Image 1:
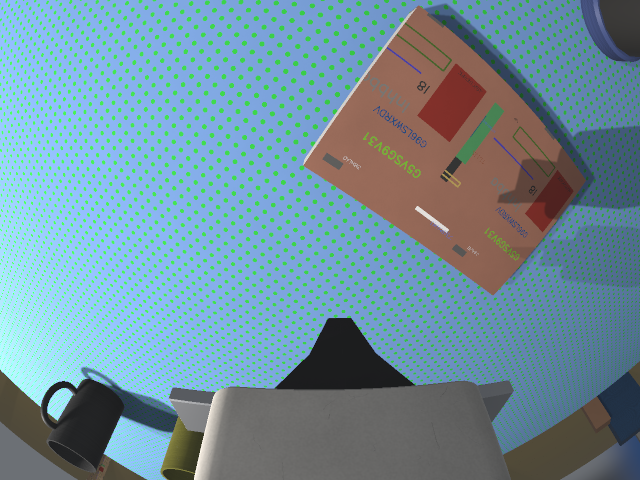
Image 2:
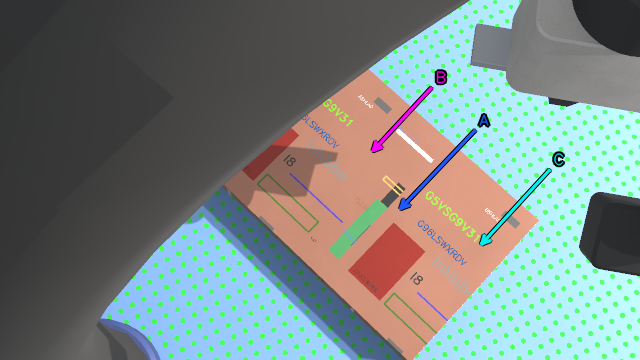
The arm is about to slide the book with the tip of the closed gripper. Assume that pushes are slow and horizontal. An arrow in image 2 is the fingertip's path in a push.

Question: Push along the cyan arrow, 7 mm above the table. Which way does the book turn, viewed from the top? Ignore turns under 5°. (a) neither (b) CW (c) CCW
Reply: b
